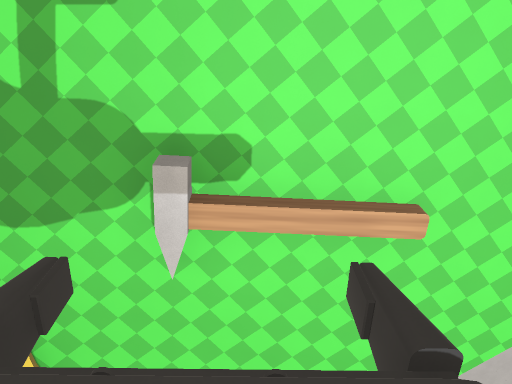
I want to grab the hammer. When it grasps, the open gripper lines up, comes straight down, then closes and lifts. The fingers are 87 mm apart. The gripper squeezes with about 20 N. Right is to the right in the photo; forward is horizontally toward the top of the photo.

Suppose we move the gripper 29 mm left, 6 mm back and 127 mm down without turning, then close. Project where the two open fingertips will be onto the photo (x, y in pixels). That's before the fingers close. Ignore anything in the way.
[108, 162] and [252, 166]

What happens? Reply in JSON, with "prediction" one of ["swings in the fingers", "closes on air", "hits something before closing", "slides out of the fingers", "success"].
{"prediction": "success"}

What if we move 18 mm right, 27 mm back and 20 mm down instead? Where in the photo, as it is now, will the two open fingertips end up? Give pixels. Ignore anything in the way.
[152, 302] and [377, 306]

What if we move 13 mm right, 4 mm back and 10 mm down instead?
[125, 266] and [379, 271]

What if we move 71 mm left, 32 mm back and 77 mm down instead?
[1, 242] and [172, 245]

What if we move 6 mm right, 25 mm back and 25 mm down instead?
[122, 291] and [343, 295]

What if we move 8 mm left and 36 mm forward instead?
[20, 166] and [331, 173]
